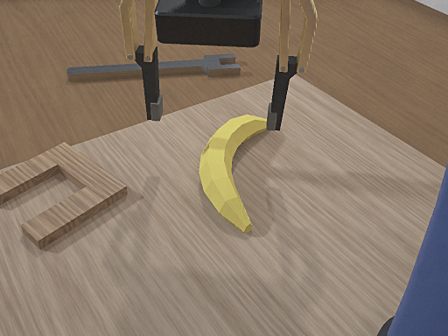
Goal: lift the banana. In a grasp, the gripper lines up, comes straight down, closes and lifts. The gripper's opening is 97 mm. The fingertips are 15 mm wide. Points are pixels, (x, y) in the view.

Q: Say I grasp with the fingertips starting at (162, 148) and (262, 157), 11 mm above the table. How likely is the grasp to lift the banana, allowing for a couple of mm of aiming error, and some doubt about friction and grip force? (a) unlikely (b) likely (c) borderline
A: c
